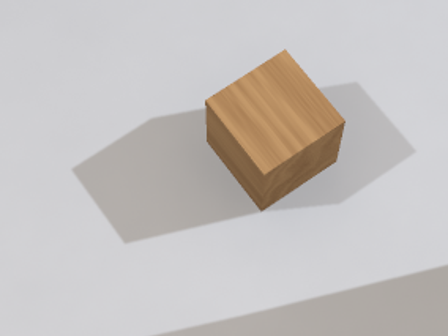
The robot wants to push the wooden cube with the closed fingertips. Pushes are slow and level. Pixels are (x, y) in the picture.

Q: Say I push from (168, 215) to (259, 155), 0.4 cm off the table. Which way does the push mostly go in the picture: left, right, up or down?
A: right

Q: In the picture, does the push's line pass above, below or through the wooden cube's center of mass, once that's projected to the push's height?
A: Through it

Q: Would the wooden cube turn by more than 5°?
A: No
